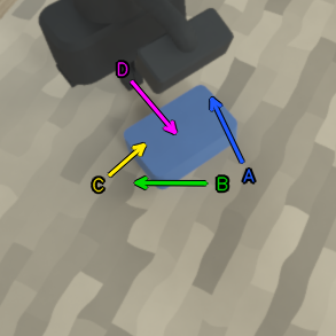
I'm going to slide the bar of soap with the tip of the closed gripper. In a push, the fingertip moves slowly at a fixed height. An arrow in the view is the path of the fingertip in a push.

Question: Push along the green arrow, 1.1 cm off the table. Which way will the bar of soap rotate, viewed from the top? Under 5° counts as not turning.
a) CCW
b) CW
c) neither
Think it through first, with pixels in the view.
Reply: The push goes from (205, 183) to (136, 182).
In the view, it goes mostly left.
The center of mass is at (181, 136).
The push's line passes below the center of mass.
Pushing left, below the center of mass, turns it clockwise.
Answer: b
